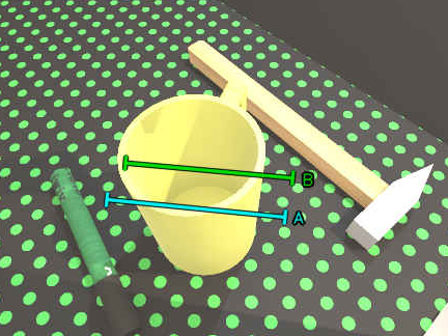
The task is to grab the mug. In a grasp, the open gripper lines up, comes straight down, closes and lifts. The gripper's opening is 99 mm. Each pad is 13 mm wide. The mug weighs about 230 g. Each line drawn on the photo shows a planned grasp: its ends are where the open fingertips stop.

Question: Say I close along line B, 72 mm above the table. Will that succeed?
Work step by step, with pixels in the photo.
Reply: Open fingertips: (125, 162) and (292, 178)
Way in: clear.
The fingers overlap it by 29 mm from their tips.
Width at the pads: 74 mm
Once gripped, the pads press on it head-on.
Weight: about 230 g
Center of mass: (205, 192), 0 mm horizontally from the middle of where it's gripped
The pads can hold that.
Answer: Yes
